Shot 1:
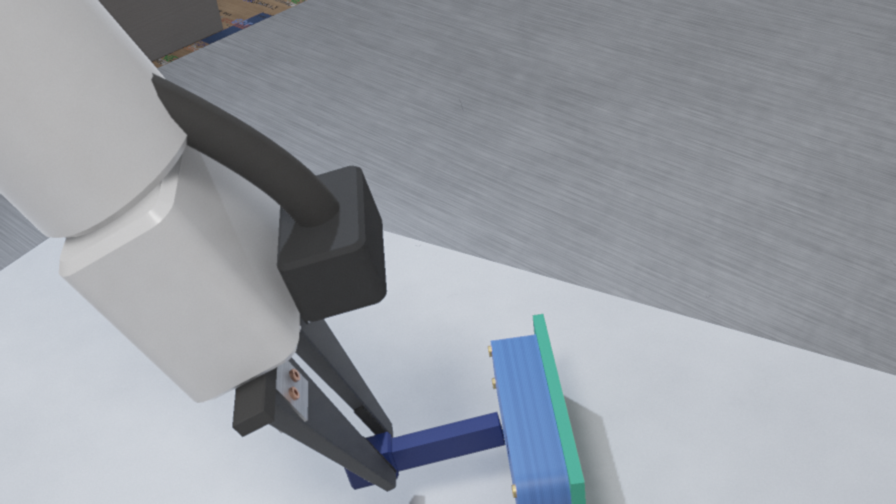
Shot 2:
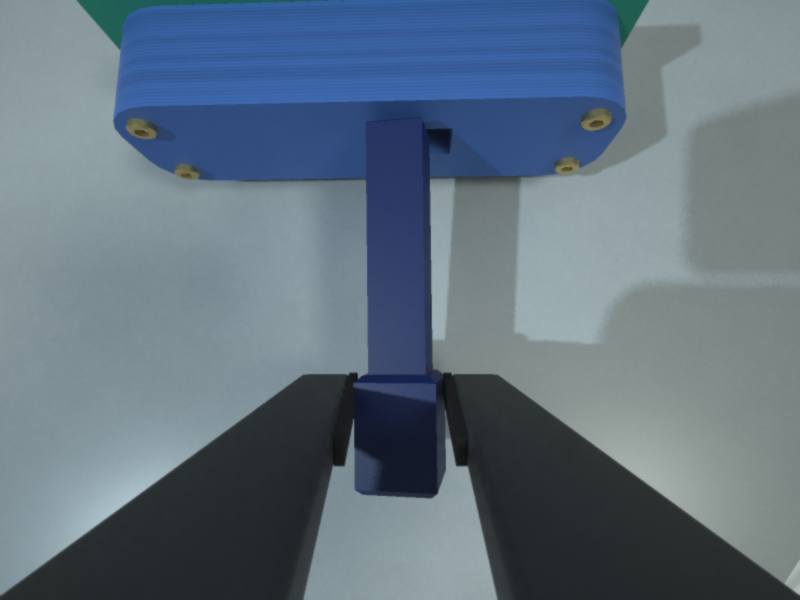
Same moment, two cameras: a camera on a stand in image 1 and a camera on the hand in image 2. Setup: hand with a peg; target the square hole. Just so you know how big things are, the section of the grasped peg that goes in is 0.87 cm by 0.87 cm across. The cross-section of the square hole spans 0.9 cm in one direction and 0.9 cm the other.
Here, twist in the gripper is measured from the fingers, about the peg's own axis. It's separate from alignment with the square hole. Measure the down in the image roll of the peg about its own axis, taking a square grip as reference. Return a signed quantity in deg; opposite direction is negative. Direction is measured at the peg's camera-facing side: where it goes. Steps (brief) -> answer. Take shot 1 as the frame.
Across its tip, its midline runs from (498, 418) to (504, 438)
Square in the fingers, that would run from (498, 419) to (504, 436)
So it's rolled about 11° up in the image
=> -11

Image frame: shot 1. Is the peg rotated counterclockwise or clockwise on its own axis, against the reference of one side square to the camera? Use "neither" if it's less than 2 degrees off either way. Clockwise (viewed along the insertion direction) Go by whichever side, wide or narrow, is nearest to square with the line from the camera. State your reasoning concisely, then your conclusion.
Across its tip, its midline runs from (498, 418) to (504, 438)
Square to the camera, that would run from (498, 415) to (504, 440)
So it's rolled about 35° clockwise
=> Clockwise

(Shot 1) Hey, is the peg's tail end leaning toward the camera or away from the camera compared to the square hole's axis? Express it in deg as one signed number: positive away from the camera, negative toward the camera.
5

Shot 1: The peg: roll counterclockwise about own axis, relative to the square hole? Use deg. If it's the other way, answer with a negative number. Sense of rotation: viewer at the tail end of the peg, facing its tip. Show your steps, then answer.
Across its tip, its midline runs from (498, 418) to (504, 438)
Matched to the square hole, that would run from (498, 419) to (504, 436)
So it's rolled about 9° counterclockwise
=> 9

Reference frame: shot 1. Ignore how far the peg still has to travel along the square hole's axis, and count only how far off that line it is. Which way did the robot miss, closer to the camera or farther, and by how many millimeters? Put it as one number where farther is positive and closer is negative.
-1.6 mm

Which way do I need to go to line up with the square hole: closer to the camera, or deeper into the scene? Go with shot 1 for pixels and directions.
Deeper into the scene.

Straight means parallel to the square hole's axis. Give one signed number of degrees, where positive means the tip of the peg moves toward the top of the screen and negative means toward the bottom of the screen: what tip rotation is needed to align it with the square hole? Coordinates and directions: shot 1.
-6

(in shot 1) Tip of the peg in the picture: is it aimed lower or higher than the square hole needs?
higher
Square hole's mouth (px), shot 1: (508, 450)
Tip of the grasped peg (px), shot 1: (501, 428)
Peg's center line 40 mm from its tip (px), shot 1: (391, 455)
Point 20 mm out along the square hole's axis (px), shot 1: (451, 457)
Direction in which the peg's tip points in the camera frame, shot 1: [0.97, -0.25, -0.07]
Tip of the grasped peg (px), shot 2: (398, 129)
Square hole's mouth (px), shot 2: (425, 142)
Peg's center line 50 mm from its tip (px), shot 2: (402, 444)
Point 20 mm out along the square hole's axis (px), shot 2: (426, 254)
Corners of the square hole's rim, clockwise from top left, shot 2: (398, 129), (452, 128), (449, 153), (400, 154)
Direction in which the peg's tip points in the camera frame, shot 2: [-0.01, -1.00, 0.04]
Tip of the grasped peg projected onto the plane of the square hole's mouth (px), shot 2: (398, 122)
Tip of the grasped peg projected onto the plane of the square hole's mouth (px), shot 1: (505, 427)

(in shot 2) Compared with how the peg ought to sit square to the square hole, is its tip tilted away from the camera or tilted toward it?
Toward it

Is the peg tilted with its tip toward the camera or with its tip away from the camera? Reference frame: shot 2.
It's tilted 8° with its tip toward the camera.
